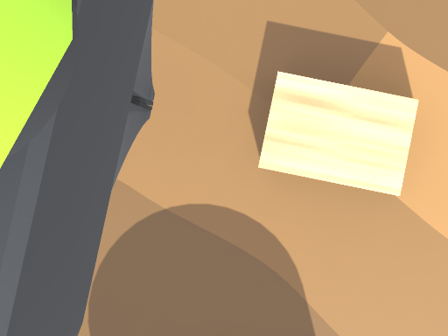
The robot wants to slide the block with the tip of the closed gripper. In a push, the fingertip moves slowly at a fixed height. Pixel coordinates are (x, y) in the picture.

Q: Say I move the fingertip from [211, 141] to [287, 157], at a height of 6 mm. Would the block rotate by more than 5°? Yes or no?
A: Yes
